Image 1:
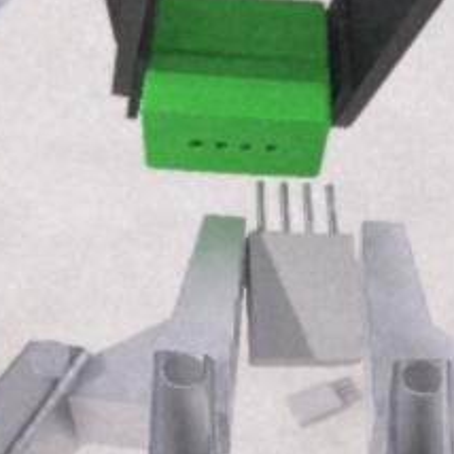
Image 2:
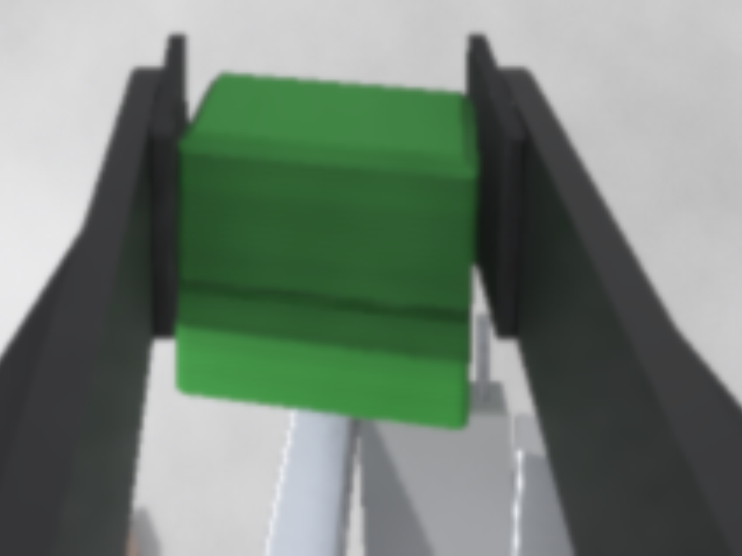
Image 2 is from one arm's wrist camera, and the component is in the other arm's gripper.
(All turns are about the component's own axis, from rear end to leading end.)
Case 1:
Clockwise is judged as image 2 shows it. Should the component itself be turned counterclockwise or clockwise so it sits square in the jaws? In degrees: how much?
11° clockwise
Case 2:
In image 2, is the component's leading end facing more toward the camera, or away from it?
toward
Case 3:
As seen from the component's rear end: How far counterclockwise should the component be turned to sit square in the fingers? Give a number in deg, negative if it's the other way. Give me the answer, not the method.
11
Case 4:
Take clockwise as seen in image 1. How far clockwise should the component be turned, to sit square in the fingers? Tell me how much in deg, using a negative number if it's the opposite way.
-11
